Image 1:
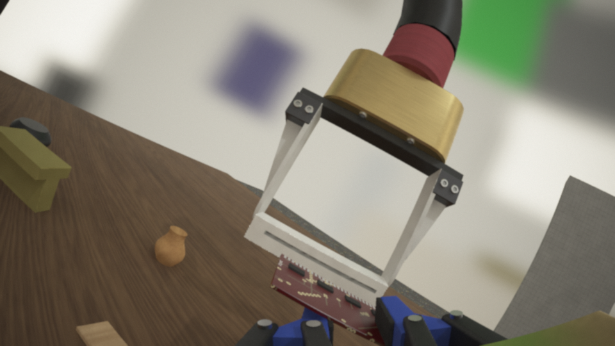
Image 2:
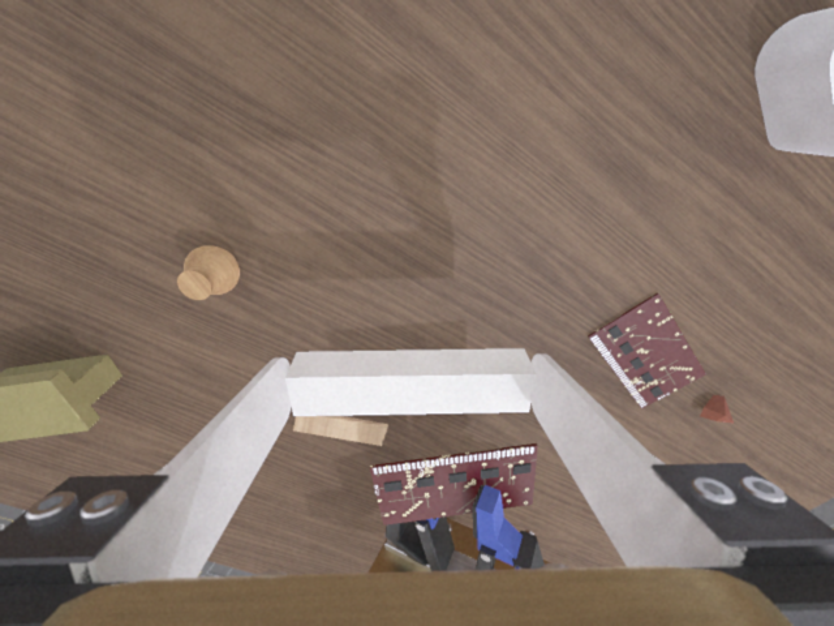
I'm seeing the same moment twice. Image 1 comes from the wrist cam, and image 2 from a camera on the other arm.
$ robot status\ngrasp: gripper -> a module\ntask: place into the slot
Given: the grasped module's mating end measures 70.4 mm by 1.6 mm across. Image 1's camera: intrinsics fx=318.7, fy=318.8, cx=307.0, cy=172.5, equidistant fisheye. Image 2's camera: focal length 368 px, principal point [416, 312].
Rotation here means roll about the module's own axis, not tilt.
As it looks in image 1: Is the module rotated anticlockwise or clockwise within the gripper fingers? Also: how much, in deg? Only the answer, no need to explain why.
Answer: Clockwise, 32°
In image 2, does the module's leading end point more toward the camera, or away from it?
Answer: Toward
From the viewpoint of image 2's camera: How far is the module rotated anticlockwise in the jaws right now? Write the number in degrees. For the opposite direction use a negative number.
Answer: 32
